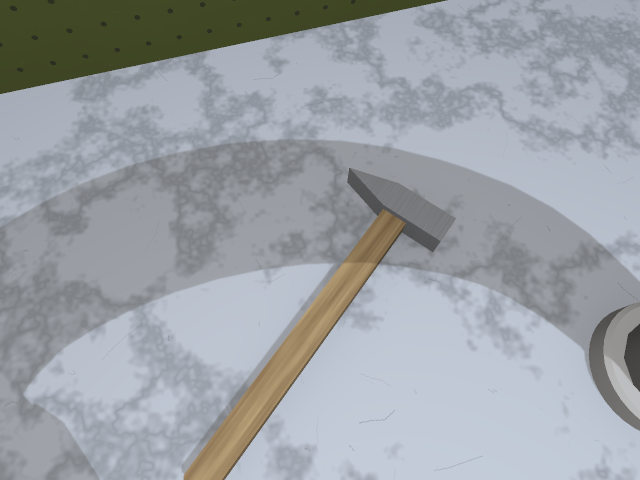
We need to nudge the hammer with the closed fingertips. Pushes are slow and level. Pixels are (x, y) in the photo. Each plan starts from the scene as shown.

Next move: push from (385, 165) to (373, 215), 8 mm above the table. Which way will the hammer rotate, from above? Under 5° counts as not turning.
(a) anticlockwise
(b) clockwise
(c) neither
a

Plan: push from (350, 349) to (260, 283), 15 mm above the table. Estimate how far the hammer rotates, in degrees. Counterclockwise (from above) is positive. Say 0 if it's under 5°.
-33

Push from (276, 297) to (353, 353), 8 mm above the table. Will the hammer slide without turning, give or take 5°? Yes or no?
No

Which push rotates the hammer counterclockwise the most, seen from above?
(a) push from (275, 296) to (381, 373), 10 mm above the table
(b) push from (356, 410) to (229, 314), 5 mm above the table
(a)

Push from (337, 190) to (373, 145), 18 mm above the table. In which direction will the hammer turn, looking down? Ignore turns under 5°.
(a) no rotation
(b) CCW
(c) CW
c

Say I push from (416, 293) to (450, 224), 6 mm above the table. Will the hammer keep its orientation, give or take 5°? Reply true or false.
false

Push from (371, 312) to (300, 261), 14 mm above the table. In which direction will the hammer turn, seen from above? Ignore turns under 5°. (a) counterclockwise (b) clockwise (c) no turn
b

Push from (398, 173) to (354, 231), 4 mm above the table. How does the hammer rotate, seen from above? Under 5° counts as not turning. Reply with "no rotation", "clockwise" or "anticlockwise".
anticlockwise
